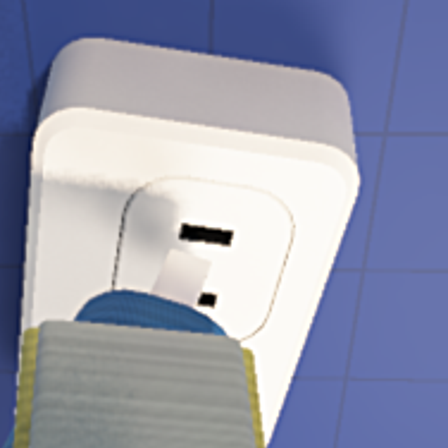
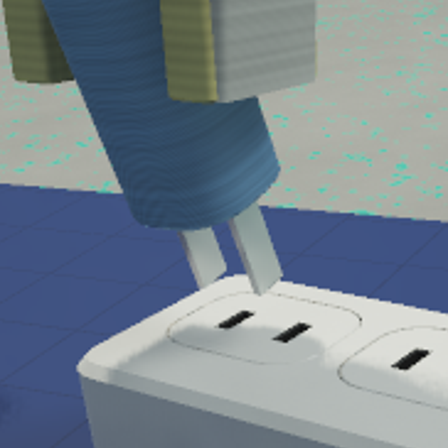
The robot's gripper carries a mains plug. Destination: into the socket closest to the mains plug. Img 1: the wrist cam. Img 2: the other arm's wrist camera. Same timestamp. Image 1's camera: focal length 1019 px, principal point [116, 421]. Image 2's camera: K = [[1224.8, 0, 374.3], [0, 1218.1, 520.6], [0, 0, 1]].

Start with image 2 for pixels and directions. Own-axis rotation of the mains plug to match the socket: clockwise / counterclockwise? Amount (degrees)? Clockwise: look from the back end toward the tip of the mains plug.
Counterclockwise, 1°
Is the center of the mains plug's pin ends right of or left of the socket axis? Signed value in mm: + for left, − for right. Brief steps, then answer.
Tip at [241, 283], socket at [263, 325]
Gap along the axis ≈ 8.5 mm
Pushed straight in, it lands at [247, 329]
Its miss has a component of 17.1 px left
Scale that way ≈ 5.71 px/mm
Offset = 17.1 / 5.71 = 3.0 mm
Answer: 3.0
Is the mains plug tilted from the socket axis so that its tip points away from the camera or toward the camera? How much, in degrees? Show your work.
If it were straight, the mains plug would be seen about 69° from end-on
It's seen about 63° from end-on
Its back end leans 69 - 63 = 6° toward the camera, so its tip points away from the camera
Answer: Away, 6°
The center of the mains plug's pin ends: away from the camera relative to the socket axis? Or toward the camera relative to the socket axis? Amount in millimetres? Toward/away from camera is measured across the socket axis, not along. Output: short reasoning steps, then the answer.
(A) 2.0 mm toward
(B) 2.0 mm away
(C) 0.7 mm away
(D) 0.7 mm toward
Image 2: tip at [241, 283], socket at [263, 325]
Image 1: tip at [183, 292], socket at [198, 267]
Let g be the gap along the axis, d the offset away from image 2's camera, and s the offset to the right in image 2
s ≈ -3.0 mm
In image 2 it looks 7.6 mm out along the axis: 0.92 g + 0.39 d = 7.6
In image 1 it looks -2.2 mm across the axis (right is positive): 0.84 d + 0.54 s = -2.2
Solving: g = 8.6 mm, d = -0.7 mm
Answer: D
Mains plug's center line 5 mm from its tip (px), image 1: [174, 311]
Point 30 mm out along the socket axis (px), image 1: [192, 410]
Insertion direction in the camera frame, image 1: [0.08, -0.75, 0.66]
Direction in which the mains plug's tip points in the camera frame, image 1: [0.29, -0.64, 0.71]
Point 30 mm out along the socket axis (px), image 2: [243, 156]
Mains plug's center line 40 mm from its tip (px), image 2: [157, 57]
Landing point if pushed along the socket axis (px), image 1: [185, 255]
